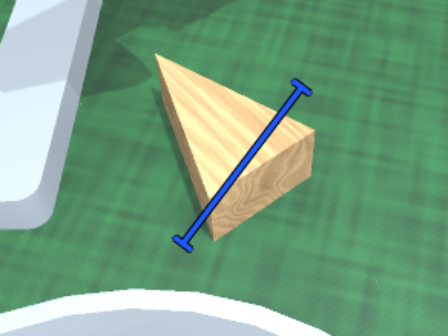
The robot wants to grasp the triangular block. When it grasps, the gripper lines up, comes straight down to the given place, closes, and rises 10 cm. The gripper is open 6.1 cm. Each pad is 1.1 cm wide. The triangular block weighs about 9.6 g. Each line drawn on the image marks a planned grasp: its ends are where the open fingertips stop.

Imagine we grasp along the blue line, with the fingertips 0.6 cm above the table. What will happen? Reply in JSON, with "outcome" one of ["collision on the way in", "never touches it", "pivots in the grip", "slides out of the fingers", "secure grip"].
{"outcome": "secure grip"}
